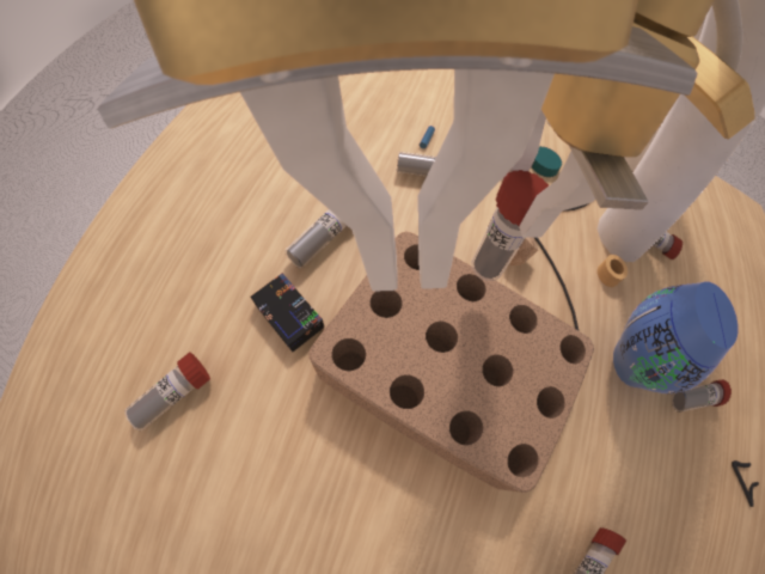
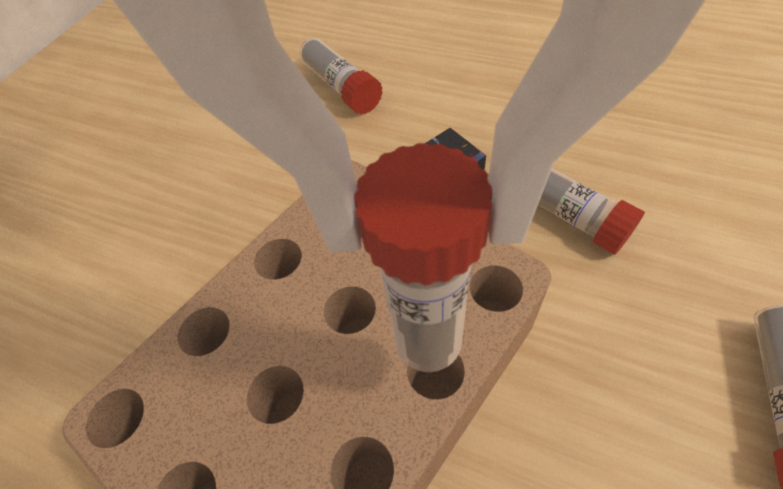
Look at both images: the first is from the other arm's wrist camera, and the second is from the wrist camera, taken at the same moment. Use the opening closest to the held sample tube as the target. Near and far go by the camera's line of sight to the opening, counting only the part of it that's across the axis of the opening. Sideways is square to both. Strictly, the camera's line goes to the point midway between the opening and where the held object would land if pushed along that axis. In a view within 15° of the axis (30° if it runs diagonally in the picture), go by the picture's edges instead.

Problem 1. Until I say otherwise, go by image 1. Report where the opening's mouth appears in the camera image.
[471, 287]
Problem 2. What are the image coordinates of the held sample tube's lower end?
[487, 266]
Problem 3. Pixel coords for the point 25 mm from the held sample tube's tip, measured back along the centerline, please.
[497, 248]
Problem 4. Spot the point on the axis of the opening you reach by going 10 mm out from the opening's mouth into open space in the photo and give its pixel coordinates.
[474, 282]
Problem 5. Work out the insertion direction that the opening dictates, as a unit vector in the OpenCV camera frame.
[-0.04, 0.45, 0.89]
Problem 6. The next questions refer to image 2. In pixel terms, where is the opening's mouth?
[435, 370]
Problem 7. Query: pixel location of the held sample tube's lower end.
[428, 340]
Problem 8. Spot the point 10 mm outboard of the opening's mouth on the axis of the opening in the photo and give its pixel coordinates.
[435, 362]
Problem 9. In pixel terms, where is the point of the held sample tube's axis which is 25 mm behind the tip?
[427, 311]
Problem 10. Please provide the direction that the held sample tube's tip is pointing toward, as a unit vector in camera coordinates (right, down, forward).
[0.08, 0.55, 0.83]
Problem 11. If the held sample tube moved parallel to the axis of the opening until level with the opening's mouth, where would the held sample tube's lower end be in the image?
[429, 374]
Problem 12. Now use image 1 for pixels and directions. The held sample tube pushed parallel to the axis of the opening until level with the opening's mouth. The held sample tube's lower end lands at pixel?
[473, 290]
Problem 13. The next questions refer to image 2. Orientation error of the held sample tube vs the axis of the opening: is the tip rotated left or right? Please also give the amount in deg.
0°
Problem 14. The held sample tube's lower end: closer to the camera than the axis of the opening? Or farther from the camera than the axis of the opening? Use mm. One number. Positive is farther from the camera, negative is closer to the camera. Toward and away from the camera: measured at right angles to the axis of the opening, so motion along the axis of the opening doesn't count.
-1.7
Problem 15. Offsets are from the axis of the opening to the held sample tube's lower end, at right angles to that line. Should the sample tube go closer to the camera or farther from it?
Farther
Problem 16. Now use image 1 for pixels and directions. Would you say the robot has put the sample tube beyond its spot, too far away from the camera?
No
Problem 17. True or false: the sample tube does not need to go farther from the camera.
False
